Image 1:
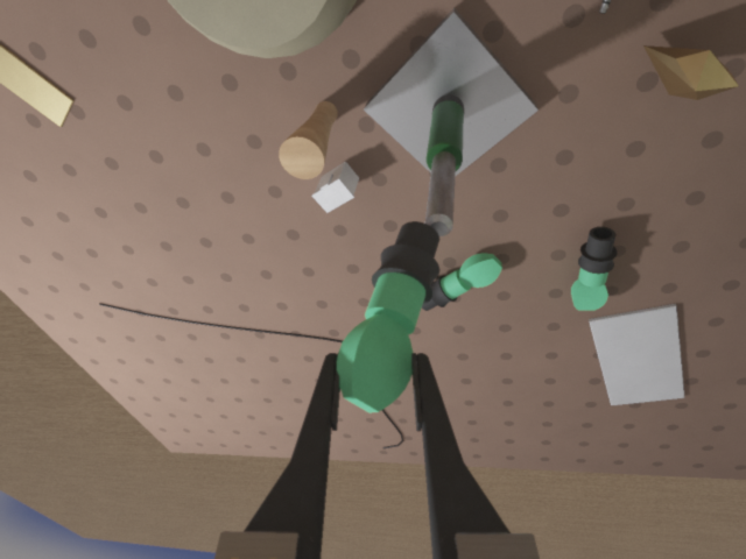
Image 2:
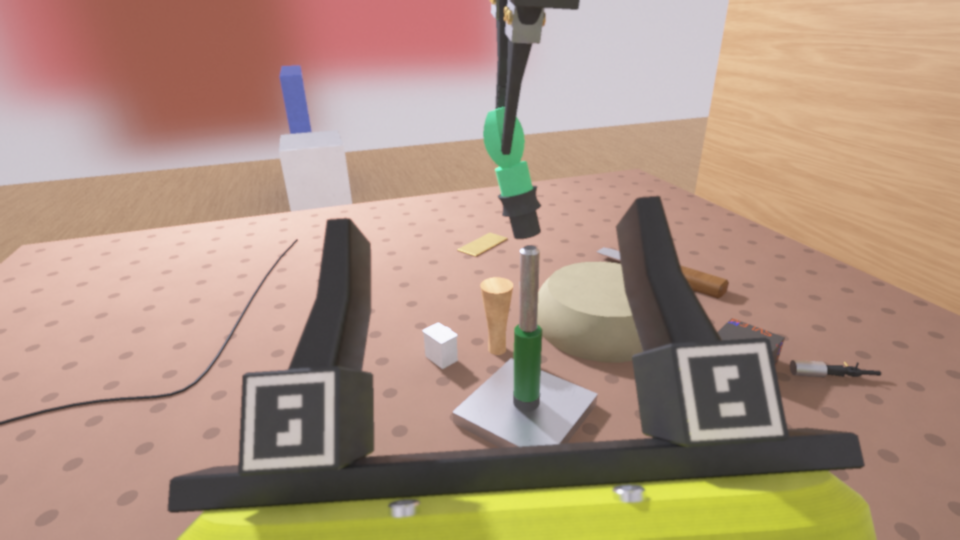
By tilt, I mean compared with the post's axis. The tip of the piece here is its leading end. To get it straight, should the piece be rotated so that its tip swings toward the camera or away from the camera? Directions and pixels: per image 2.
Away from the camera

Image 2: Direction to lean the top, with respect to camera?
Toward the camera.

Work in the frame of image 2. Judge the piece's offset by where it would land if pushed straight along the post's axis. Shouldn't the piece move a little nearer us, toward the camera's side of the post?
Yes

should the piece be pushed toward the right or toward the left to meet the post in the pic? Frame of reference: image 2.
toward the right

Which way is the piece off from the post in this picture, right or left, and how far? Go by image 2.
Left, 1.6 mm

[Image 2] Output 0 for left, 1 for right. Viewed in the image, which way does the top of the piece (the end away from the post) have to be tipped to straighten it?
1

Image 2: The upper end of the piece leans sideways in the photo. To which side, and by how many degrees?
Left, 14.1°

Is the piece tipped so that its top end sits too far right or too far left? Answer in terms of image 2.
left
